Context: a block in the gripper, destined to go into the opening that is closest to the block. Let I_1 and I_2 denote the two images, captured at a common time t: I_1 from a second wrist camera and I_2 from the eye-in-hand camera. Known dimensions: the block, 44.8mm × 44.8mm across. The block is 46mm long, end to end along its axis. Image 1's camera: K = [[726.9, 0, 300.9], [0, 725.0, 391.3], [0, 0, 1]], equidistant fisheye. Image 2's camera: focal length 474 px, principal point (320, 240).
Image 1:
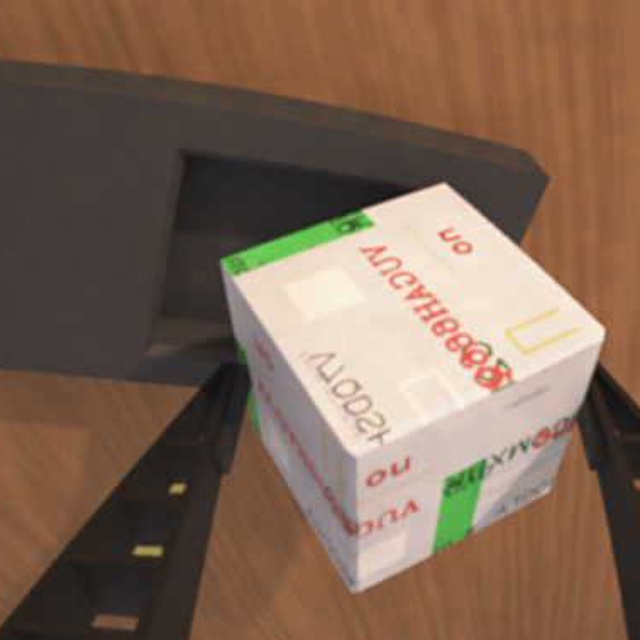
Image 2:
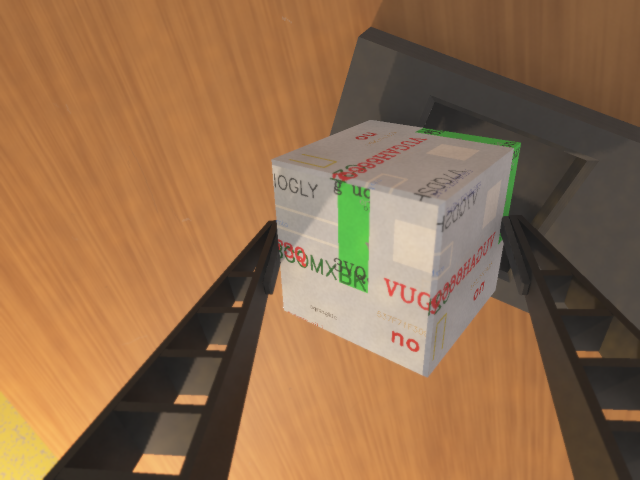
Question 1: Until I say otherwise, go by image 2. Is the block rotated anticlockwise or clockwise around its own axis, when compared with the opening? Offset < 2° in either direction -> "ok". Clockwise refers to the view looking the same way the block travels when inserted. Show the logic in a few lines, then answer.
Across its leading end, its midline runs from (373, 188) to (504, 220)
Matched to the opening, that would run from (377, 167) to (496, 242)
So it's rolled about 20° anticlockwise
Answer: anticlockwise

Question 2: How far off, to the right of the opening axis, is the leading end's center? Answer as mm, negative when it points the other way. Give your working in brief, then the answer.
Leading end at (433, 202), opening at (473, 197)
Gap along the axis ≈ 10.5 mm
Pushed straight in, it lands at (438, 186)
Its miss has a component of 36.5 px to the left
Scale that way ≈ 3.26 px/mm
Offset = 36.5 / 3.26 = 11.2 mm
Answer: -11.2

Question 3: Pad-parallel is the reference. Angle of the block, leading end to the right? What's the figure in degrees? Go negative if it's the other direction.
+31

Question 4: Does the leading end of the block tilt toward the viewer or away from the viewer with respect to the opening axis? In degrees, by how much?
4° away

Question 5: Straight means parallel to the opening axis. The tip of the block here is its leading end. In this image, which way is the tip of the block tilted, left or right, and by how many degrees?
Right, 19 degrees

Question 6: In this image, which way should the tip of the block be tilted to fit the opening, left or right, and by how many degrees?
Left, 19 degrees

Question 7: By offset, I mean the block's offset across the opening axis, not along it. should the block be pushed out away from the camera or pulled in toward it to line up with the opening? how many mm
pushed out away from the camera, 1.2 mm

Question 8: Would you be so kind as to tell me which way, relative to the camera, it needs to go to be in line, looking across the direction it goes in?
Away from the camera
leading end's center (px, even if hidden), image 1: (340, 307)
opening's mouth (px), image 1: (278, 275)
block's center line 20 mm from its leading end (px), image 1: (393, 373)
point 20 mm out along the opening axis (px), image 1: (290, 335)
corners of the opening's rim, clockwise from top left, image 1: (185, 158), (416, 197), (352, 369), (153, 349)
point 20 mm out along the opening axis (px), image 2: (467, 231)
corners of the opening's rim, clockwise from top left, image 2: (433, 103), (588, 163), (507, 276), (382, 223)
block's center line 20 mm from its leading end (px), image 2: (400, 227)
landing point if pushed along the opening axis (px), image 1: (331, 277)
